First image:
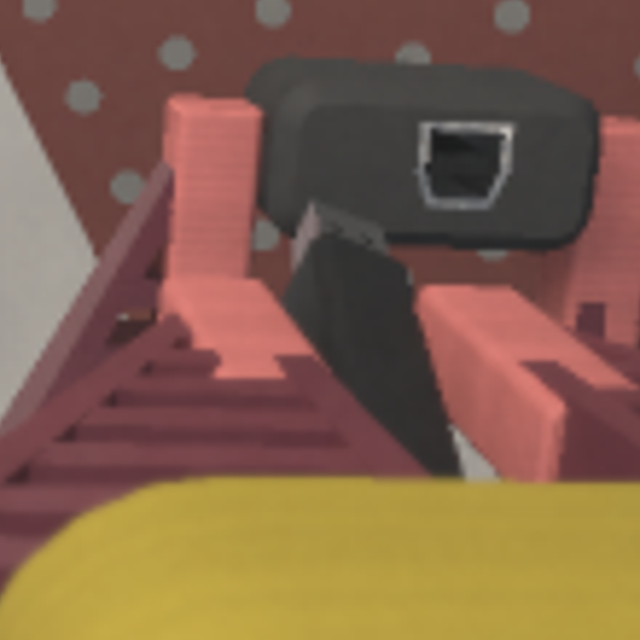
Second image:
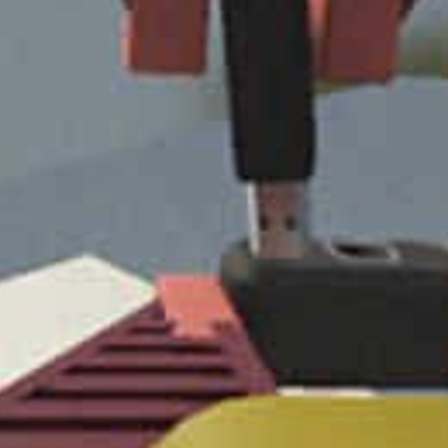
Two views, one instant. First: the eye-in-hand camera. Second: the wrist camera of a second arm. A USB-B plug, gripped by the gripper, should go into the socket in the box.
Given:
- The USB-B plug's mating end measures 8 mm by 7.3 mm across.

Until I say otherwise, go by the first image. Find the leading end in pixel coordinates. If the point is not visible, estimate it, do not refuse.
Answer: (332, 241)

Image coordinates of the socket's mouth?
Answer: (463, 165)

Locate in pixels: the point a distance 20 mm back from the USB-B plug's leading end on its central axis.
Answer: (347, 326)

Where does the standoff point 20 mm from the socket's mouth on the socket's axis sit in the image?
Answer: (536, 212)

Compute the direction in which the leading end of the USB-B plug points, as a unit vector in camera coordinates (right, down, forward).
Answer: [0.09, -0.37, 0.93]

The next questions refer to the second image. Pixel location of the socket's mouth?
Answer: (363, 252)

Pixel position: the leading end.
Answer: (282, 248)

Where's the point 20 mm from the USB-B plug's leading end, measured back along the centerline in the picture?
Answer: (273, 110)

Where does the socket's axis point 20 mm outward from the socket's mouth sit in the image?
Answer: (378, 119)

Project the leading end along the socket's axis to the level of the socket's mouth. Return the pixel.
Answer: (280, 267)

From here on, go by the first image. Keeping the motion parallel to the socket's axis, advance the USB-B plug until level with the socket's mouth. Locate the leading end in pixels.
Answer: (325, 234)

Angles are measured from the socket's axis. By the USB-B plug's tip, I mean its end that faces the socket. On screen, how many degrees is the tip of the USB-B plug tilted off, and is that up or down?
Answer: 8.1°, up

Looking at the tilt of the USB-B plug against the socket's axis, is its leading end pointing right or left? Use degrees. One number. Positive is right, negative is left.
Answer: +11.0

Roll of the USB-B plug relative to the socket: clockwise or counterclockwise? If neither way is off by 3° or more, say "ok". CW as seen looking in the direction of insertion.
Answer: Clockwise

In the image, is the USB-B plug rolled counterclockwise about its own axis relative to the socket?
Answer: No

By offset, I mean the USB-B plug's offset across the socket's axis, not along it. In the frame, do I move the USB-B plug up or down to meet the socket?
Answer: up
